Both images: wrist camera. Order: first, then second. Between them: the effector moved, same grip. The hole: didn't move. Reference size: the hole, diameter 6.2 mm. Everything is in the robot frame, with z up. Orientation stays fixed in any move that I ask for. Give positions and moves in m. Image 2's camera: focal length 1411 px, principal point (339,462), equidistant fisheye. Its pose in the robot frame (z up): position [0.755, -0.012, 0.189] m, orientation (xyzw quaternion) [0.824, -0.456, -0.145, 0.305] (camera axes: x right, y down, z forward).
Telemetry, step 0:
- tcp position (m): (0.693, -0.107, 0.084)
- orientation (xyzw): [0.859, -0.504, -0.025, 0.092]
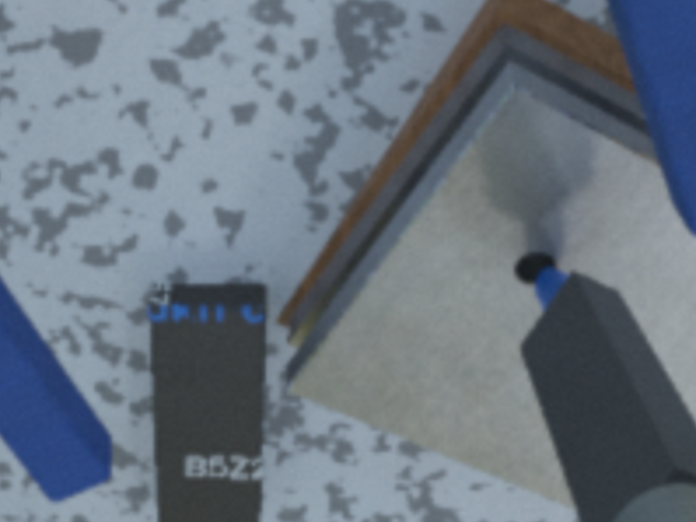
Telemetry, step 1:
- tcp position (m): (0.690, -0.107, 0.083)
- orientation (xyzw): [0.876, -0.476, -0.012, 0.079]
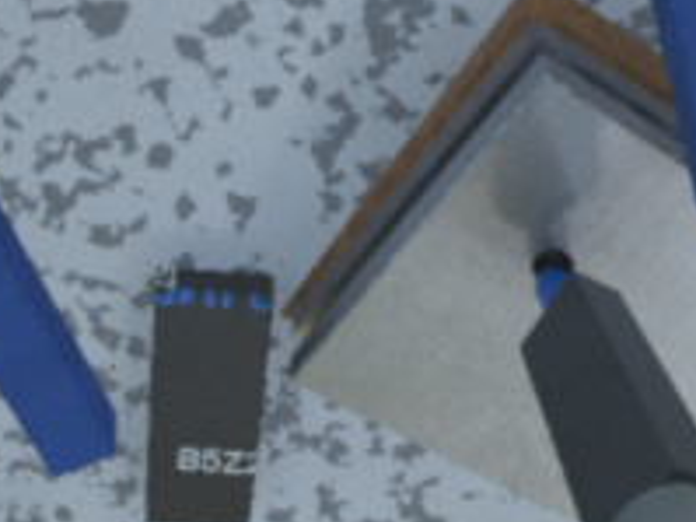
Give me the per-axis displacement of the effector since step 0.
(-0.003, 0.000, -0.001)
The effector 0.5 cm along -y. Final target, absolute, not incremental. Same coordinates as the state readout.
(0.690, -0.112, 0.083)
